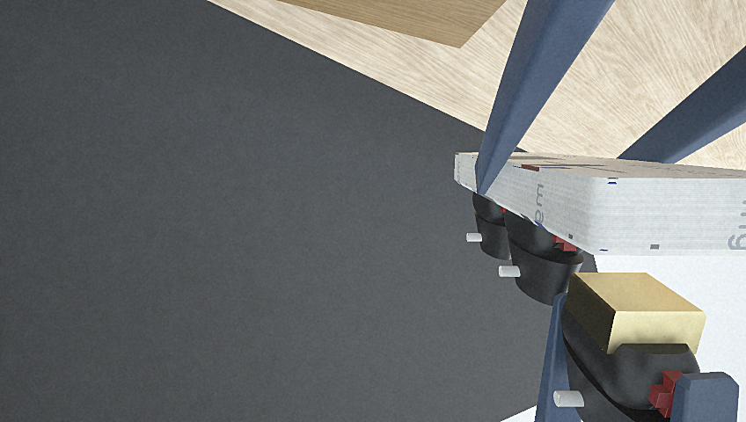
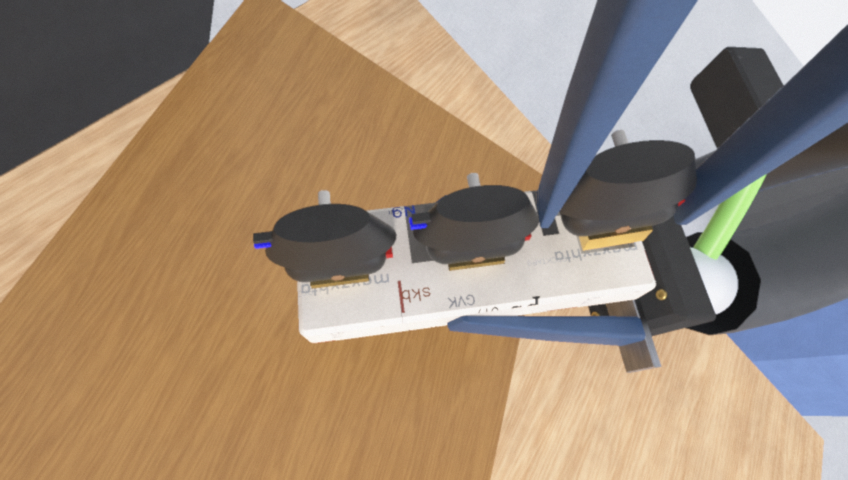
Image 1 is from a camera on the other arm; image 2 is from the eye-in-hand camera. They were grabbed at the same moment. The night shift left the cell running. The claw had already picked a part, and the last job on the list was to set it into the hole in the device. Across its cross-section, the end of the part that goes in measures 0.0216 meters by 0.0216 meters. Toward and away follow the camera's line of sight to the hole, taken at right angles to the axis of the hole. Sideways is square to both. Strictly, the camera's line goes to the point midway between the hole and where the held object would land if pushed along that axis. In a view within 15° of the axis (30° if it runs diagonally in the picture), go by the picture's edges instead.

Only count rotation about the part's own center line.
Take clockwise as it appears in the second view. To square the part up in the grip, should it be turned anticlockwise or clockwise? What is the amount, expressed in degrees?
clockwise, 6°
